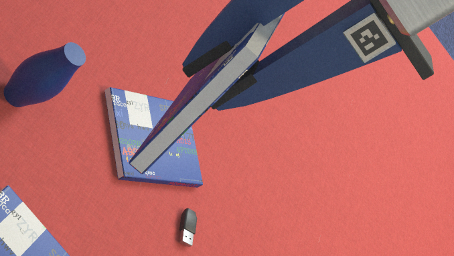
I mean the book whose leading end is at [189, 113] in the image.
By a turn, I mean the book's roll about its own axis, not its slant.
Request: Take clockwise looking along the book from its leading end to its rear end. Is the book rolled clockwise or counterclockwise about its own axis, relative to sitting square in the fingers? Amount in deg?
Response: counterclockwise, 12°
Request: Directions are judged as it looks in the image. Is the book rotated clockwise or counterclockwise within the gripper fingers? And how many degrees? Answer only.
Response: counterclockwise, 12°
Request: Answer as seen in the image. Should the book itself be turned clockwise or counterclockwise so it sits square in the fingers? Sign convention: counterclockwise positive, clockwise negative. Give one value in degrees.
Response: -12
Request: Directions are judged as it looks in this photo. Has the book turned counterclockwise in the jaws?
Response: yes
